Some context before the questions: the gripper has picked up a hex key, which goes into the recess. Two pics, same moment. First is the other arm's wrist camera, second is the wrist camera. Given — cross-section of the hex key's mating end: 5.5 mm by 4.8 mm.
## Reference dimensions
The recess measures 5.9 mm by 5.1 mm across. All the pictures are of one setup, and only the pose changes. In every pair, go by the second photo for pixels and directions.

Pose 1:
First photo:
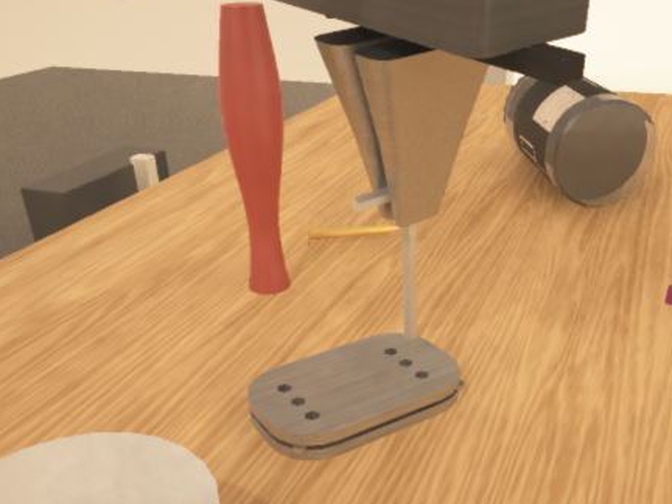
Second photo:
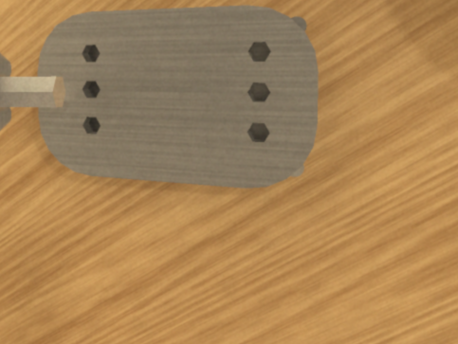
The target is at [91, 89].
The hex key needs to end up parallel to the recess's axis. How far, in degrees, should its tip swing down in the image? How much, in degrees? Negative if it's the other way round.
-3
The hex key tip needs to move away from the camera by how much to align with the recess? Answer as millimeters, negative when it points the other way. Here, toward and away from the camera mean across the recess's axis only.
-2
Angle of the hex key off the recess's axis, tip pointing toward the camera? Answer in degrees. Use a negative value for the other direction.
-5
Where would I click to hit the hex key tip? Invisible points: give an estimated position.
[68, 91]
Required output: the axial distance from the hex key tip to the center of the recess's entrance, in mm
11

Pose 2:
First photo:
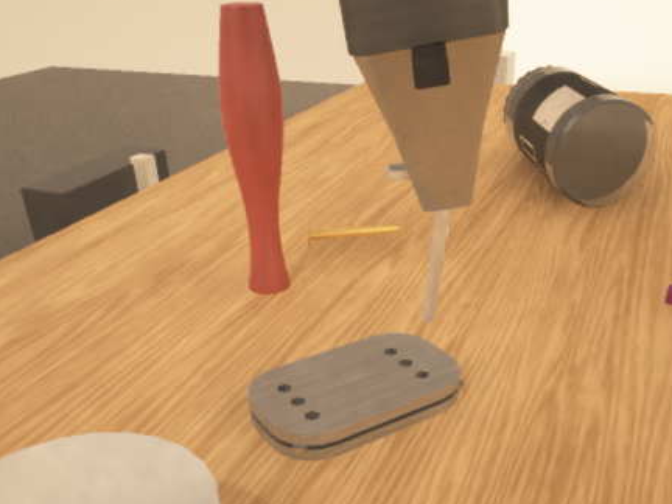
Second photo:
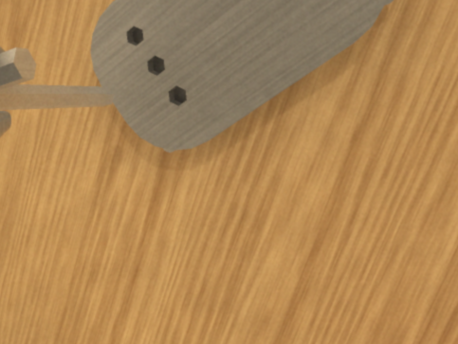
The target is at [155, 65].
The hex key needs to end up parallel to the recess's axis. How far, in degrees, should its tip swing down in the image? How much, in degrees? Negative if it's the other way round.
-7
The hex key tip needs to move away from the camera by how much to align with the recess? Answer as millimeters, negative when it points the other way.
-10
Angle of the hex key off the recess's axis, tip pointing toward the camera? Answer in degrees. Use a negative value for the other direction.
+3
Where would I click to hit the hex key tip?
[106, 96]
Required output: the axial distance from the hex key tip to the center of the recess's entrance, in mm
16

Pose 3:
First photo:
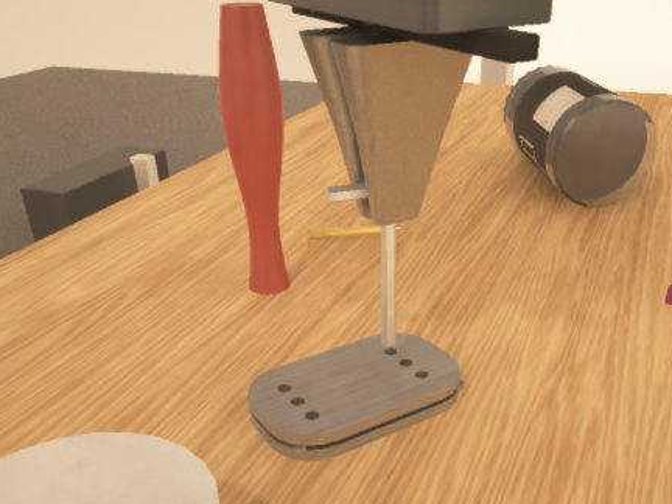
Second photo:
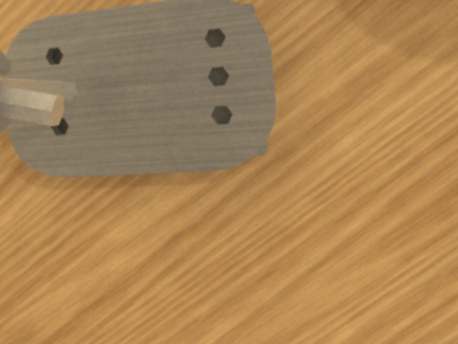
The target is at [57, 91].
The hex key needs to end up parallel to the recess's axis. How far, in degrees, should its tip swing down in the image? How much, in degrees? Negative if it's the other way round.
0
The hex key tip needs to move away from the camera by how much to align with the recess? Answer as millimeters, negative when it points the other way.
+8
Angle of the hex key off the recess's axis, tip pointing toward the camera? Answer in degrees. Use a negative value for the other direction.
0
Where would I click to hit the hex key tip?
[68, 90]
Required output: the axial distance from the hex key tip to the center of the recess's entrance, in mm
11

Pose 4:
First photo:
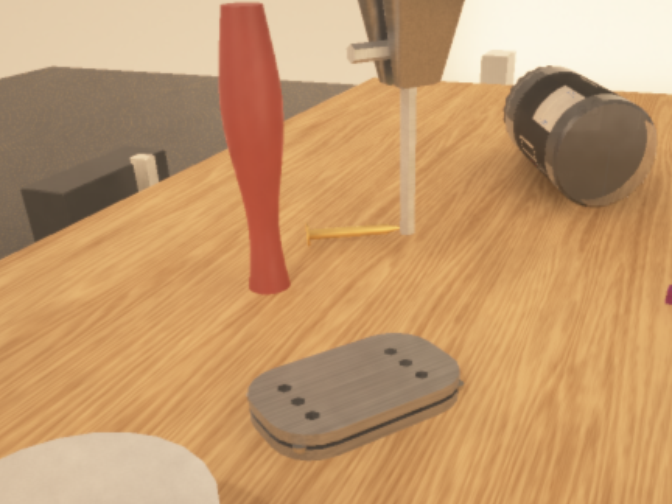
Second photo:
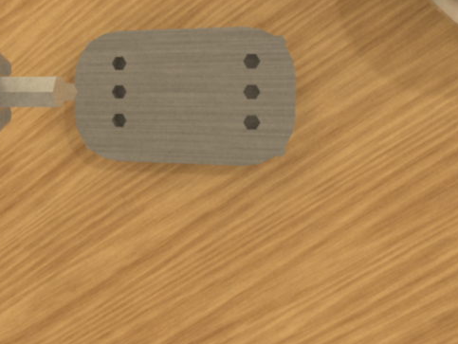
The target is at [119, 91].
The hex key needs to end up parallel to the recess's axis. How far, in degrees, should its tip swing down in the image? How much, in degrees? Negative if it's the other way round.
0
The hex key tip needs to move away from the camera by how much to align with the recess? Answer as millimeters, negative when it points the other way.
0
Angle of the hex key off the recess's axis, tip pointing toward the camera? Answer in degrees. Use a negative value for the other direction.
0
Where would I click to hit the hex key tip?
[68, 91]
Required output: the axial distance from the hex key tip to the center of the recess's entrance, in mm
53
